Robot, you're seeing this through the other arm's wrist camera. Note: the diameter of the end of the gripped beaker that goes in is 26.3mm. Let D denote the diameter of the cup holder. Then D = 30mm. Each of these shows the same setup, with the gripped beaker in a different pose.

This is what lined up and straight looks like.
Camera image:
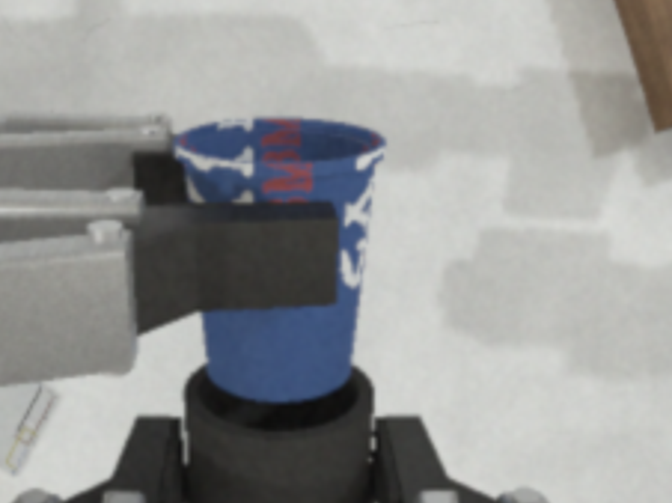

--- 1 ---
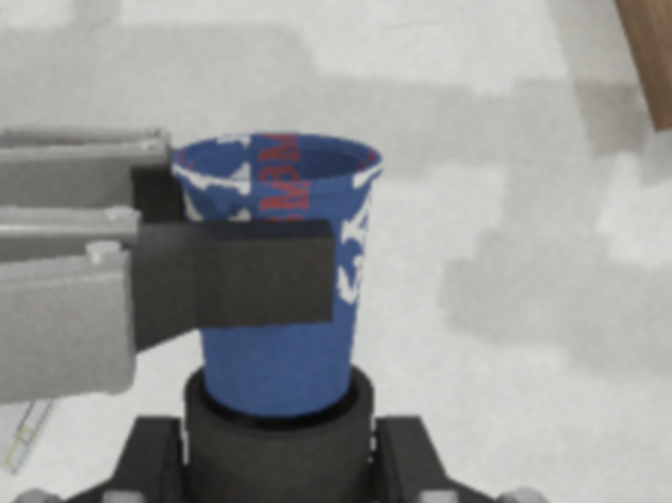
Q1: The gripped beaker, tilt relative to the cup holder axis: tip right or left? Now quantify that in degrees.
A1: 0 degrees
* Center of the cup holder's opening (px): [278, 389]

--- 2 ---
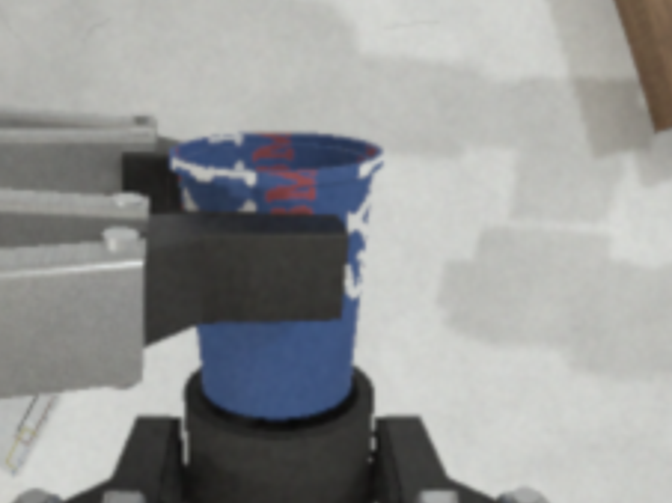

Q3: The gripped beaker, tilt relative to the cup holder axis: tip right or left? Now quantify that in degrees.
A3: 0 degrees
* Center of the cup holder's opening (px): [278, 389]
